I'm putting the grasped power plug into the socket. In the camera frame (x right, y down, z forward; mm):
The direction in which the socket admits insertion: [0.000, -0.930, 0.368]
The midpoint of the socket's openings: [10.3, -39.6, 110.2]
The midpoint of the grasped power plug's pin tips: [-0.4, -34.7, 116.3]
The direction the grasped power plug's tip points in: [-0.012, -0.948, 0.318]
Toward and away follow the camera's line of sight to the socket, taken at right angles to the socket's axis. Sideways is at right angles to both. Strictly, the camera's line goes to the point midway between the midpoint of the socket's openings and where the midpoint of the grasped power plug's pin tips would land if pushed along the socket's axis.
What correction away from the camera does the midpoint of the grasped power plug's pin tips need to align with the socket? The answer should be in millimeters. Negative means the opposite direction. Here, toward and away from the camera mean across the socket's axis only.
-7

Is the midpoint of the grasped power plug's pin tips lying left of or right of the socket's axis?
Left

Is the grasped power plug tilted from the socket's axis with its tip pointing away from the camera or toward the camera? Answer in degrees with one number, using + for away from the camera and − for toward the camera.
-3

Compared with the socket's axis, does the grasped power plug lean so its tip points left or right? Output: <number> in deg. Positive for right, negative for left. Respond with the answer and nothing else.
-1
